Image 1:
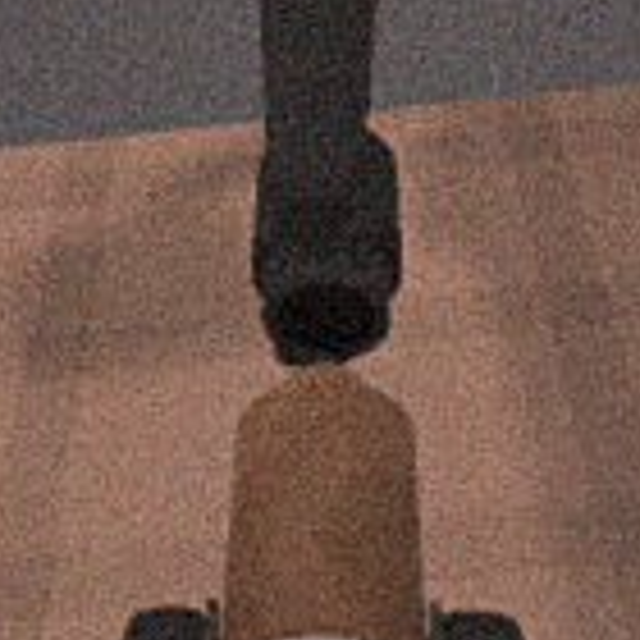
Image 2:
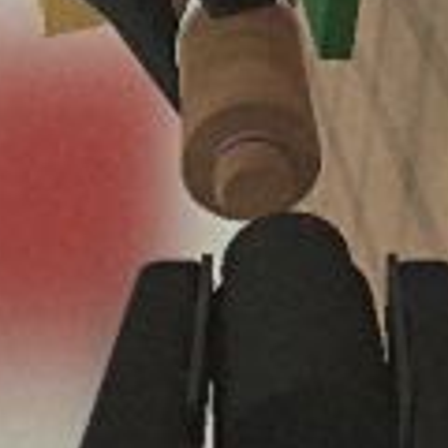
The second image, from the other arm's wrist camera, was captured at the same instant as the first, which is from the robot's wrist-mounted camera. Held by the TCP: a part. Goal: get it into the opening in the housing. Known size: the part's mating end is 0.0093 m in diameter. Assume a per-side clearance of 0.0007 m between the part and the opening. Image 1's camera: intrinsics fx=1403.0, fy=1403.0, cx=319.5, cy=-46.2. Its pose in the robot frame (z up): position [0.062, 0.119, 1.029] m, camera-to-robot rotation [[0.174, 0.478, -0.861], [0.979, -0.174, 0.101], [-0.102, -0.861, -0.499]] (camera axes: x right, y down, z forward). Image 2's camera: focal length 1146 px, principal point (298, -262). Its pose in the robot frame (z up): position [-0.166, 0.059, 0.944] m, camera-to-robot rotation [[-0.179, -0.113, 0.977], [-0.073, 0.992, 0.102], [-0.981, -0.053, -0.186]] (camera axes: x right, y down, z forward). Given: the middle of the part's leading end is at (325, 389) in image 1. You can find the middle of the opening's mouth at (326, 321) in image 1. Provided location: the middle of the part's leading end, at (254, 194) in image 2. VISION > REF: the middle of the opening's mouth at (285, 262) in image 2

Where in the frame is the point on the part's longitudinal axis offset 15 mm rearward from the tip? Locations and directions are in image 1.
(324, 522)
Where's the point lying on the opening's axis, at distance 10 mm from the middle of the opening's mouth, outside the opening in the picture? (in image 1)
(325, 397)
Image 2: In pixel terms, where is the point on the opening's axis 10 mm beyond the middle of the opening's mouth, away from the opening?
(277, 200)
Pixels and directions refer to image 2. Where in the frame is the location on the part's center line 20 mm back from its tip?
(245, 95)
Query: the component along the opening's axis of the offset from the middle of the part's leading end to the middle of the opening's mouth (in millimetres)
11.2
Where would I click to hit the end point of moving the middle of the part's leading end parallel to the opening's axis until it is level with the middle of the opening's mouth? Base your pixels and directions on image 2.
(261, 263)
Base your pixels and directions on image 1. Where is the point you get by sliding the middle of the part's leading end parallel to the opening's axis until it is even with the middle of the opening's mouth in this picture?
(326, 304)
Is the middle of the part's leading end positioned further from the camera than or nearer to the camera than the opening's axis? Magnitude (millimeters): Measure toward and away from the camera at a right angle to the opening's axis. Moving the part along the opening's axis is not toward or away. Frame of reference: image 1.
2.7 mm nearer
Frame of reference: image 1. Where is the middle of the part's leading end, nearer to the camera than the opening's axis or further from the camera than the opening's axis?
Nearer
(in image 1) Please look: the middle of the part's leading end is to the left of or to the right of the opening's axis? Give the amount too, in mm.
0.1 mm left
